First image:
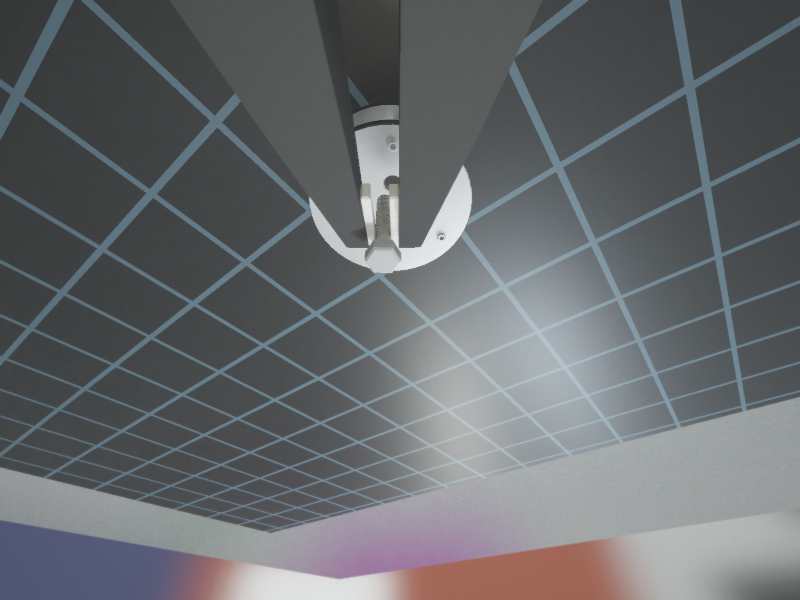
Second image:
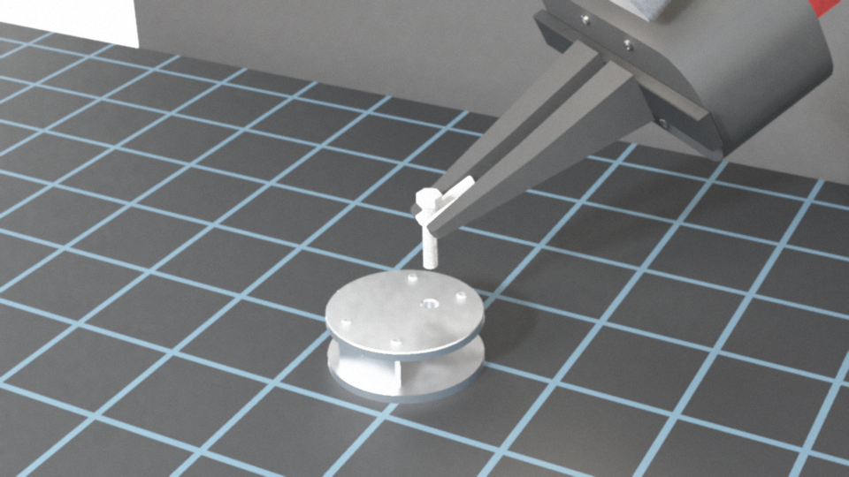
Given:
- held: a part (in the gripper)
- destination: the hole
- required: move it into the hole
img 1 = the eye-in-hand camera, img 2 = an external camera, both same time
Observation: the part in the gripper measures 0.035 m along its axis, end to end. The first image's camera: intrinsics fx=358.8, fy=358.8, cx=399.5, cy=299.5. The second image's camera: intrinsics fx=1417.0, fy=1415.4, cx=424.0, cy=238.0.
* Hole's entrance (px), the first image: (392, 184)
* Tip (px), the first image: (385, 201)
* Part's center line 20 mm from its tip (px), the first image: (383, 233)
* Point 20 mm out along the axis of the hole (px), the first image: (392, 210)
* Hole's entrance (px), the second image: (429, 304)
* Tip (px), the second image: (430, 265)
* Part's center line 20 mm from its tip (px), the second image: (429, 224)
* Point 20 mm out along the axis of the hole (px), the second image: (428, 263)
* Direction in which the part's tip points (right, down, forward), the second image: [0.02, 0.88, 0.48]
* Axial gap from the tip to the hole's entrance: 1.7 cm
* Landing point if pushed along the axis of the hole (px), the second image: (431, 300)
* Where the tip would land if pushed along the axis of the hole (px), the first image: (385, 179)
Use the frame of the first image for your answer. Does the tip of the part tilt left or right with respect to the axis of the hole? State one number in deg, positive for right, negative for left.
0
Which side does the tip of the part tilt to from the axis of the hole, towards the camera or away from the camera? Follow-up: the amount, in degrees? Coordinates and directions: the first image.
0 deg
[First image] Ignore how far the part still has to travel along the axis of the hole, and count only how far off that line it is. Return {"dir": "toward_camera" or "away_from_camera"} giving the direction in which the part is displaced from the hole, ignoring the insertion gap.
{"dir": "toward_camera"}
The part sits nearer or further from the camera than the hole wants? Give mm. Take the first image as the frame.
Nearer, 2 mm.
